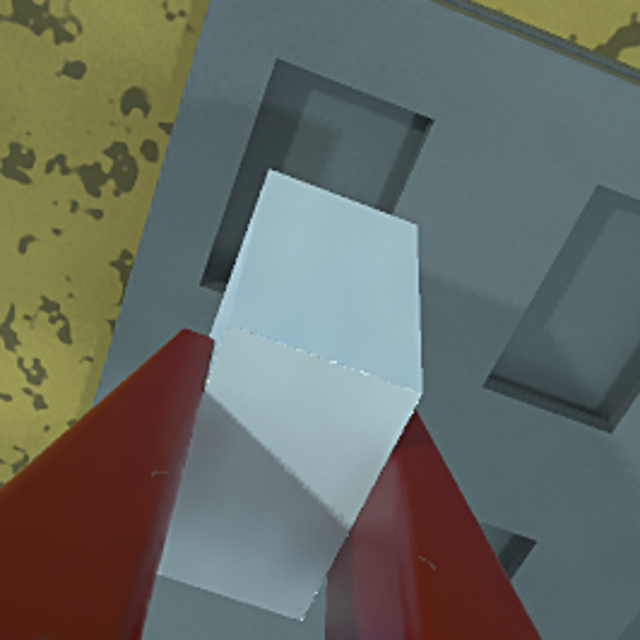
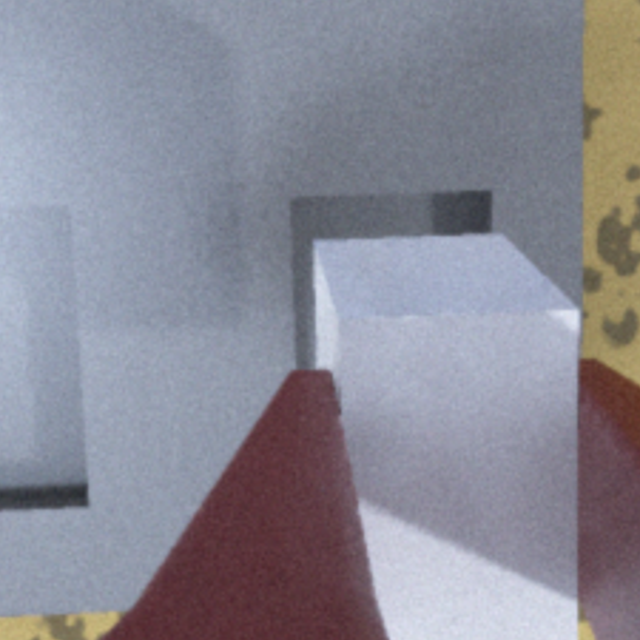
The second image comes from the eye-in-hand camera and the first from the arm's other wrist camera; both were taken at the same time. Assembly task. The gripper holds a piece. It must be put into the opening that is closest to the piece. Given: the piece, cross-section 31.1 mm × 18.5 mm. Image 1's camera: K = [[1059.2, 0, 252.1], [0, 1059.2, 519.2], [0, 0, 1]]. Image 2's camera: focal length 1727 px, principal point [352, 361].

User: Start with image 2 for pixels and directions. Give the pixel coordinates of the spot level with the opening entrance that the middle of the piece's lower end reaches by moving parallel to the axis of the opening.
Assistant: [386, 332]
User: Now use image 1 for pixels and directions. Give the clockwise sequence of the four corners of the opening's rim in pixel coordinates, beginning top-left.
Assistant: [276, 57], [434, 120], [338, 335], [199, 285]
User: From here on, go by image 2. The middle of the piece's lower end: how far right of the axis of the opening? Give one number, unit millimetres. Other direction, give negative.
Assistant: -0.9
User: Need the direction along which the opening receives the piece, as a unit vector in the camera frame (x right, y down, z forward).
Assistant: [-0.07, -0.23, 0.97]
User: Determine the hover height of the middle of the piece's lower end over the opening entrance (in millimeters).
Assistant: 28.0 mm
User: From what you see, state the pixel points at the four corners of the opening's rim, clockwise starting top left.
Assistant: [289, 197], [491, 190], [494, 488], [300, 497]
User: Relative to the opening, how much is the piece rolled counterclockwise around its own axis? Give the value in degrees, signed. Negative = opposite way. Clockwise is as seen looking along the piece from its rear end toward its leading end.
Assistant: 0
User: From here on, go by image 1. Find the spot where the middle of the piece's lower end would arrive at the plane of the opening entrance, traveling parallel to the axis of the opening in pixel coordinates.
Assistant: [311, 220]
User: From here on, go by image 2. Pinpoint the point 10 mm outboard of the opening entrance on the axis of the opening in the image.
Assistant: [402, 366]
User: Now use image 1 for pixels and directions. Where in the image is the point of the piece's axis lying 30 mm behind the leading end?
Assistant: [276, 442]
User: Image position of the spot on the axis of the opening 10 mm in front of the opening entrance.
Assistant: [305, 236]
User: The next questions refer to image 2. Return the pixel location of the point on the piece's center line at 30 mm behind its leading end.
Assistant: [448, 478]
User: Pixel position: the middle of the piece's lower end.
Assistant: [411, 391]
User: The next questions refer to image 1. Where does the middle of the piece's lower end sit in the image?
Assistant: [297, 309]
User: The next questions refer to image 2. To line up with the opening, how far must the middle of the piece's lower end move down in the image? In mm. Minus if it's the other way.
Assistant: 1.7
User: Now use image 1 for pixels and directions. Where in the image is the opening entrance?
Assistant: [309, 207]
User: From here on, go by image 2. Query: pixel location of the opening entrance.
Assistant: [394, 346]
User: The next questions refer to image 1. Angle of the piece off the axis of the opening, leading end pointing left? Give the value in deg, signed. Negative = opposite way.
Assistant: 0
